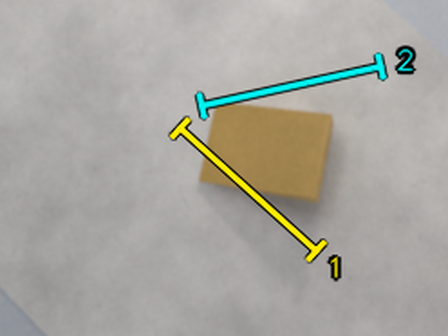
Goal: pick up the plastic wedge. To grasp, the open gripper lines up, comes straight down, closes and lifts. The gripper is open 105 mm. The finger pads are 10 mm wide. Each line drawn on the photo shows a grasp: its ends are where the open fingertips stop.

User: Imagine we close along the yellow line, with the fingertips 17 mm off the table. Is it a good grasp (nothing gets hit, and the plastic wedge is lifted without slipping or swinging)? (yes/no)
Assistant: no
